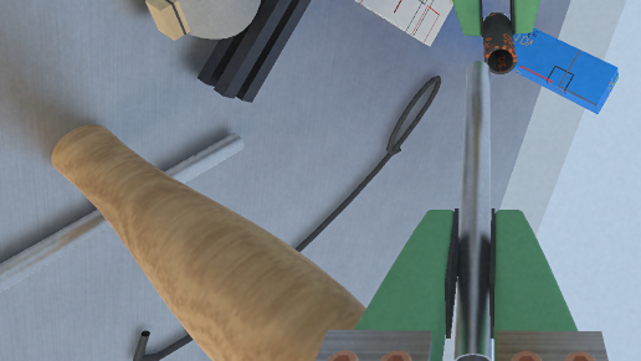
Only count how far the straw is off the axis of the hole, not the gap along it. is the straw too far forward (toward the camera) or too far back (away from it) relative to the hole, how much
too far forward, 2.8 mm

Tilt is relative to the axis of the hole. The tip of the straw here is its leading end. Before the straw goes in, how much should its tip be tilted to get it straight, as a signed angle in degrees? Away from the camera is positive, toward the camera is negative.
+13°

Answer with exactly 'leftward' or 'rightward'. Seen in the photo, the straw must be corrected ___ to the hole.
rightward

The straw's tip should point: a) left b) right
a

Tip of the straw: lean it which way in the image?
Left
